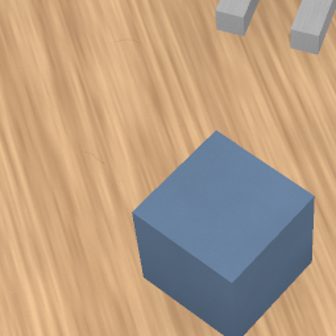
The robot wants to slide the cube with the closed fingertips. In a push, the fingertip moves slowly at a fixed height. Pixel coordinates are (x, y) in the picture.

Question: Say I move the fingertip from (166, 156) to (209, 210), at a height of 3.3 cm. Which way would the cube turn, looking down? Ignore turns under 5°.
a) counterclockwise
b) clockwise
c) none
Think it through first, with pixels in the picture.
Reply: In the picture, it goes mostly down.
The center of mass is at (225, 238). Projected to the push's height, it's at (225, 227).
The push's line passes through the center of mass.
Pushing down, through the center of mass, slides it with almost no turn.
Answer: c
